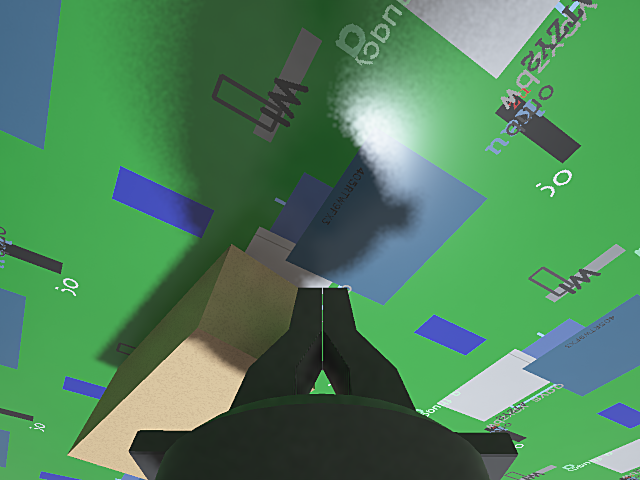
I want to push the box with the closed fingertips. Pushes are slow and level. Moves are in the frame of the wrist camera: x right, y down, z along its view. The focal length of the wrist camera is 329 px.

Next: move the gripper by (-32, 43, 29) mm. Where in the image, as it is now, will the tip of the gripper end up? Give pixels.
(258, 380)

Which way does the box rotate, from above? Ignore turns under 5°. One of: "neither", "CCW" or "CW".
CW
